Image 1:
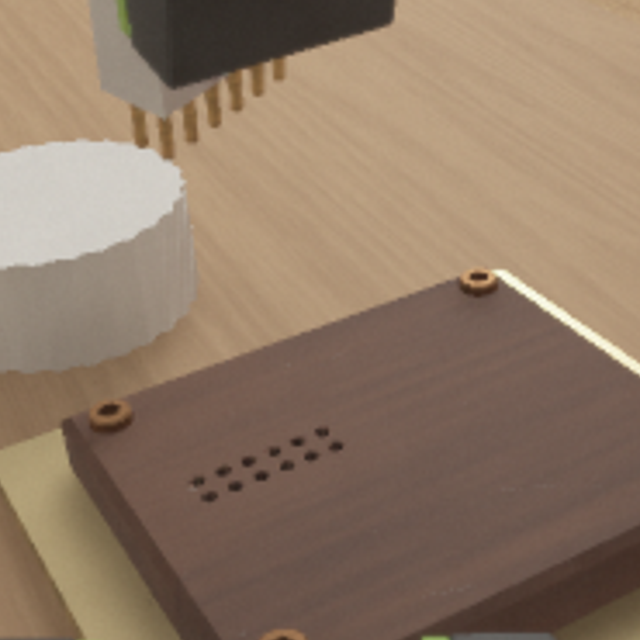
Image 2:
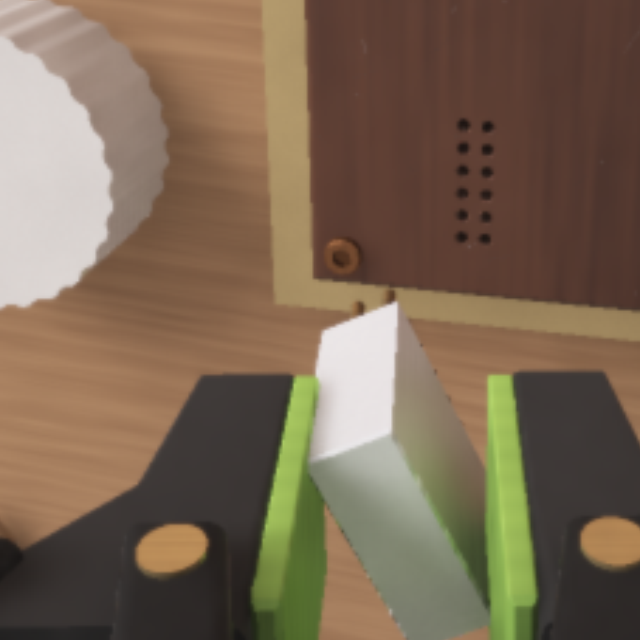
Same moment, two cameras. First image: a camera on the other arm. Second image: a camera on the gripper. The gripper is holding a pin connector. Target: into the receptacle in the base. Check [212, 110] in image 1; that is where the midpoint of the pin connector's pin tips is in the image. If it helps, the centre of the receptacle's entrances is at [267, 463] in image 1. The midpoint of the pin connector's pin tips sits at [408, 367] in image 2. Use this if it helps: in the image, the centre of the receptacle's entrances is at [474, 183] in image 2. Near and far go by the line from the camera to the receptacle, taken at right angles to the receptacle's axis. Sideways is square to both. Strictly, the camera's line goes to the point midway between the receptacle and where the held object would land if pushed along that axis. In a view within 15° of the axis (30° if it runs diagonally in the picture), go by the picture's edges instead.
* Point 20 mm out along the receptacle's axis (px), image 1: [250, 328]

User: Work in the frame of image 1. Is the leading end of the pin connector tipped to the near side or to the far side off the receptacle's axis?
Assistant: Far side

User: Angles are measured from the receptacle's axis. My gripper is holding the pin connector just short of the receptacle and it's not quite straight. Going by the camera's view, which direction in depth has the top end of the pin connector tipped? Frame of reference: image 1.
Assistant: Toward the camera
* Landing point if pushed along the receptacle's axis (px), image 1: [260, 473]
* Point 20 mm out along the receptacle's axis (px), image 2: [448, 241]
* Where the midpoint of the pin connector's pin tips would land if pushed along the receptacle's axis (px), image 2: [483, 195]
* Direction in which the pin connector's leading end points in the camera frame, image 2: [-0.04, -0.35, 0.94]

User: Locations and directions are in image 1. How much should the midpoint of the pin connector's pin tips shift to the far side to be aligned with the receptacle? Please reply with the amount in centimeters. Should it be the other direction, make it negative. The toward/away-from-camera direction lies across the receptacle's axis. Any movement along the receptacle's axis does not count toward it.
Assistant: +0.18

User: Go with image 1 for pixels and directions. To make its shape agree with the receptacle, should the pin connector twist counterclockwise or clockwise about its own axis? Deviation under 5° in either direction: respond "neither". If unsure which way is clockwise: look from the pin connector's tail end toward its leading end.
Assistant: Clockwise

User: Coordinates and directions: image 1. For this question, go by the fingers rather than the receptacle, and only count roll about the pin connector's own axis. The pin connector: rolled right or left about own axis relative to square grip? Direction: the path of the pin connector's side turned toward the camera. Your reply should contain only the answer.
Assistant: Right
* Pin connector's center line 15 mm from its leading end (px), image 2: [405, 458]
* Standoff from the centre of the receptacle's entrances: 4.77 cm

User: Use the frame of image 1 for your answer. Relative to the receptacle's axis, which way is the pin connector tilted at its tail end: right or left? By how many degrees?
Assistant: Right, 3°

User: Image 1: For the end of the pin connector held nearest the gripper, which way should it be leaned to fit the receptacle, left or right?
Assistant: left

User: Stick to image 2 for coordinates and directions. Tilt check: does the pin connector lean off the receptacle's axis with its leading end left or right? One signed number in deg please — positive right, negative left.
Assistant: -12

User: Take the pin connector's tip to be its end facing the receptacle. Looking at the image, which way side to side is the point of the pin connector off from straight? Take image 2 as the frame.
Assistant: Left
